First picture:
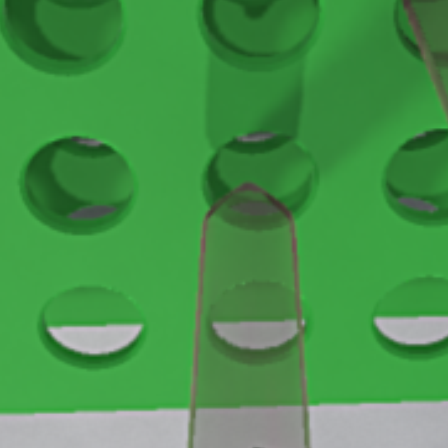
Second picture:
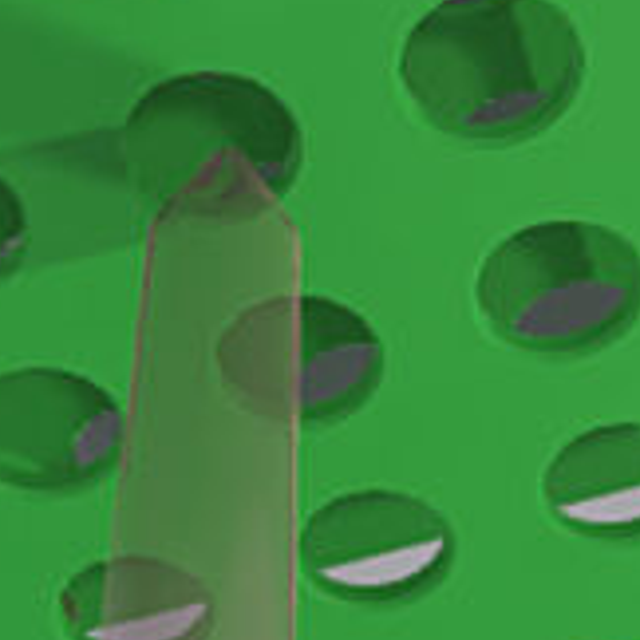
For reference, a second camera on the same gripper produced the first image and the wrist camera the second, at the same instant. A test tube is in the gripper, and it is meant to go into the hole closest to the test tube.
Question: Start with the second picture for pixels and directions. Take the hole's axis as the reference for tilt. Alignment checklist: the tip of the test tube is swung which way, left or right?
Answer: right
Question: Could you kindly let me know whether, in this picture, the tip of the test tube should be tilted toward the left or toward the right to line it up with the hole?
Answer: The tip should be tilted toward the left.
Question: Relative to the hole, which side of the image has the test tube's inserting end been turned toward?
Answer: Right
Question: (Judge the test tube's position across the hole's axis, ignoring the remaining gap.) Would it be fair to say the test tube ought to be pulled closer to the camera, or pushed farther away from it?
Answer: pulled
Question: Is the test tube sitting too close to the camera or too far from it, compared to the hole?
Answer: Too far
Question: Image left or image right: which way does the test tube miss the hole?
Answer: Image right
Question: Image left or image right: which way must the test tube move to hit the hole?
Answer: Image left
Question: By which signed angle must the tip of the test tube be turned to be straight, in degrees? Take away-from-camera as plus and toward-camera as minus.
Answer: +3°
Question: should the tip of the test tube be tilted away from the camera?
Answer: yes
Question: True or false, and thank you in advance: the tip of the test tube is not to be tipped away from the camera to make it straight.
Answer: False
